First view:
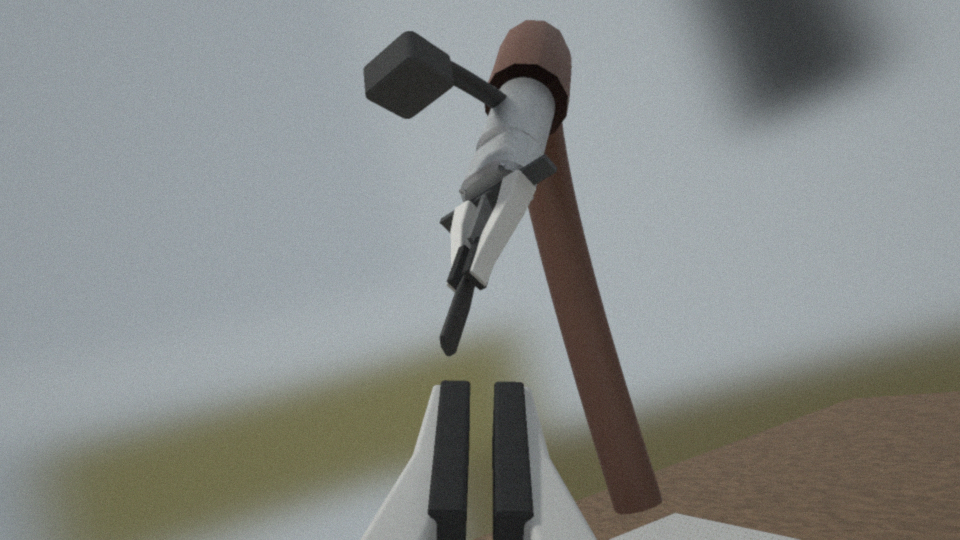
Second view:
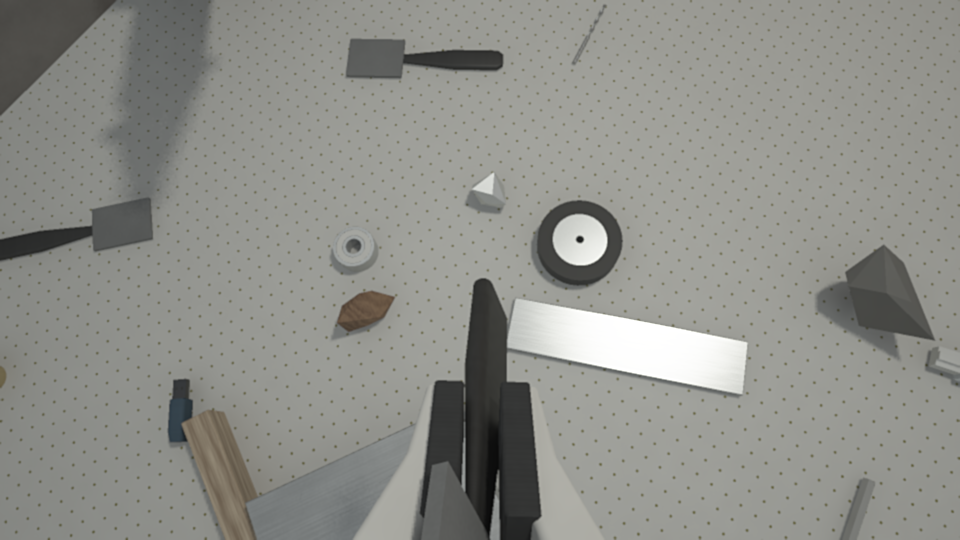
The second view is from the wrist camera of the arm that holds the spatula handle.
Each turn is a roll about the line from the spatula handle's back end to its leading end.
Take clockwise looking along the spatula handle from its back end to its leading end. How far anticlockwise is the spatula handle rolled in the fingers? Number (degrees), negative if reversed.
22

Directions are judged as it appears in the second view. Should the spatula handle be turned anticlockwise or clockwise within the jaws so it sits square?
Clockwise

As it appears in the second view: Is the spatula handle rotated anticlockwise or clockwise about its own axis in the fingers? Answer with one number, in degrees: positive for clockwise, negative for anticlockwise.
-22

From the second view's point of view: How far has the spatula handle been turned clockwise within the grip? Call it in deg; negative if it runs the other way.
-22
